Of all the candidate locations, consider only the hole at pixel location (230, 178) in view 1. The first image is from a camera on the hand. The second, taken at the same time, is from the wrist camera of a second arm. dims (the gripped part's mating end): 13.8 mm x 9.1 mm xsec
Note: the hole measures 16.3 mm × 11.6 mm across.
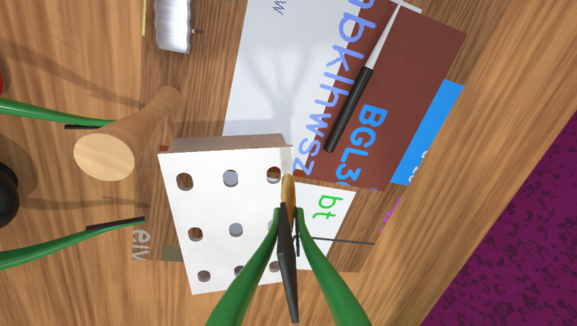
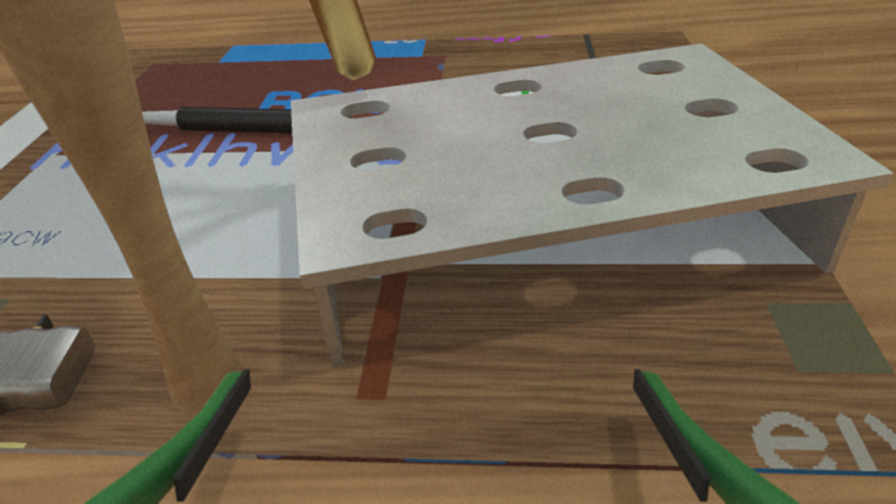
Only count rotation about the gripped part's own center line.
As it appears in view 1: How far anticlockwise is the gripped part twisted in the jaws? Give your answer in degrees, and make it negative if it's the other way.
+10.2

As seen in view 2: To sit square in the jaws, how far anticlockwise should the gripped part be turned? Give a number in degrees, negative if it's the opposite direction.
-10.2

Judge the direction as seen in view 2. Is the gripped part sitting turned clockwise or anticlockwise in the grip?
Anticlockwise
